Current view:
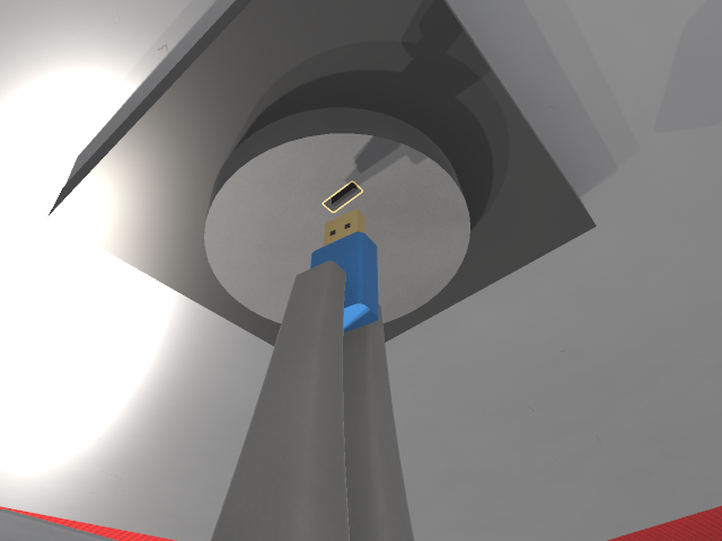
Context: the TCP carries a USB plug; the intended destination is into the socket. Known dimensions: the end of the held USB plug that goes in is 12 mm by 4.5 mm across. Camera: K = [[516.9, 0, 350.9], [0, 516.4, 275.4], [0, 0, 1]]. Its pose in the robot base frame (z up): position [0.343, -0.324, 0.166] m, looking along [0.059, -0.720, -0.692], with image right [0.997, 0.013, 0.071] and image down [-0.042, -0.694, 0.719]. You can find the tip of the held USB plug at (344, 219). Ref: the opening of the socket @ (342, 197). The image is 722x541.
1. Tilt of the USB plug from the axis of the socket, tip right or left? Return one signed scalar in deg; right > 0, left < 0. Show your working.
Tip at (344, 219)
10 mm back along its center line: (344, 244)
If it were straight, that would be at (347, 242)
The difference has a component of 3.1 px left
At about 3.43 px/mm, that's 3.1 / 3.43 = 0.9 mm
Its back end leans asin(0.9 / 10) = 5° that way, so its tip points right
Answer: 5
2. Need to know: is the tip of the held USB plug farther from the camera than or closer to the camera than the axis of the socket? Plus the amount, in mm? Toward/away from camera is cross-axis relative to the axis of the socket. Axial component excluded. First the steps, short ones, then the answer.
Tip at (344, 219), socket at (342, 197)
Gap along the axis ≈ 11.3 mm
Pushed straight in, it lands at (342, 197)
Its miss has a component of 0.1 px closer to the camera
Scale that way ≈ 2.51 px/mm
Offset = 0.1 / 2.51 = 0.0 mm
Answer: 0.0 mm
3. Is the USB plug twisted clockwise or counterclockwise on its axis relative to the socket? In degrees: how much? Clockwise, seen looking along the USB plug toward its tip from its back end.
Clockwise, 6°
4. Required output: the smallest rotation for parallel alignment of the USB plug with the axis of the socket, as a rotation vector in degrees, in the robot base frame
[-6, 5, 0]
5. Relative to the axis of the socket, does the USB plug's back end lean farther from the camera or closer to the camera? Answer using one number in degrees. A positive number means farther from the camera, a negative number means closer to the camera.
6
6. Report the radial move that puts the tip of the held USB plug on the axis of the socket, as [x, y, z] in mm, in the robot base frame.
[0.0, 0.0, 0.0]
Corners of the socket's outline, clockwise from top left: (323, 203), (352, 181), (362, 190), (333, 212)
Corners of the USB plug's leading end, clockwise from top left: (324, 223), (357, 207), (365, 216), (333, 231)
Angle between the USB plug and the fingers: 3°
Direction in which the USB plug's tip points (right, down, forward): [0.01, -0.79, 0.61]
